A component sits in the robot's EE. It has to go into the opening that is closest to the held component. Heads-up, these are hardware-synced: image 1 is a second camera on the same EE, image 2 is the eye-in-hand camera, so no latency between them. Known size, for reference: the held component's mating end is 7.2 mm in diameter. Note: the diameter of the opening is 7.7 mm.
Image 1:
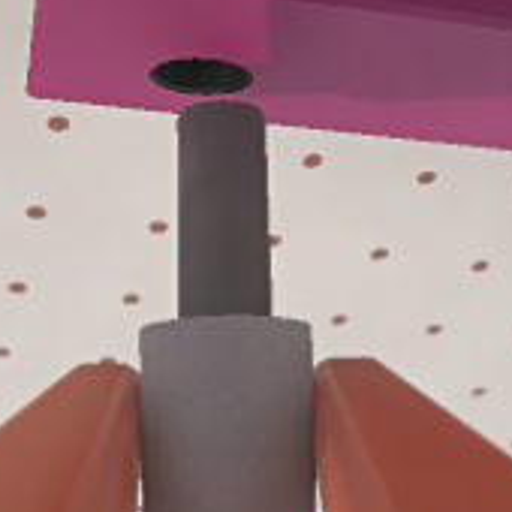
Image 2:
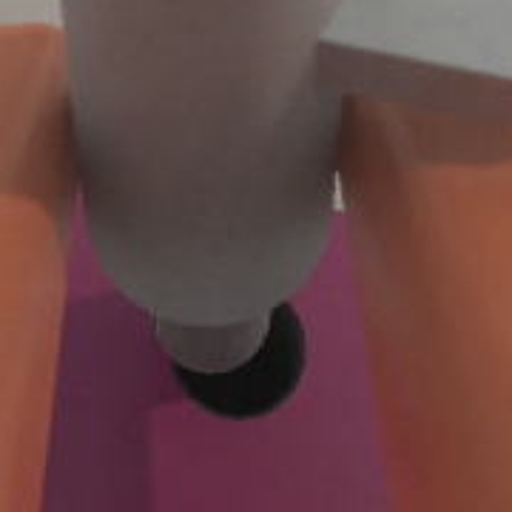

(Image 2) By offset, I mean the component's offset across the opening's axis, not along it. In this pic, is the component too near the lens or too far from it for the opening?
Too far
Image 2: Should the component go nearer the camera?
Yes
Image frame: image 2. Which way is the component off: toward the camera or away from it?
Away from the camera, 0.7 mm.
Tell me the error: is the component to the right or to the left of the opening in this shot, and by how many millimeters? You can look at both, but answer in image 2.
To the left, 1.9 millimeters
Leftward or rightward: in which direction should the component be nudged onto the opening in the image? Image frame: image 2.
Rightward
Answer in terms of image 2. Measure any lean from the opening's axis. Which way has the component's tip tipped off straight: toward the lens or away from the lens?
Away from the lens, by 2°.
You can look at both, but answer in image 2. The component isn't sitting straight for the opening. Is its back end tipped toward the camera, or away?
Toward
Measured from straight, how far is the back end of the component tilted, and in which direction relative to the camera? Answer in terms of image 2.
2°, toward the camera
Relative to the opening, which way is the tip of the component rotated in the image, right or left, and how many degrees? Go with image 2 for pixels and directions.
Right, 3 degrees
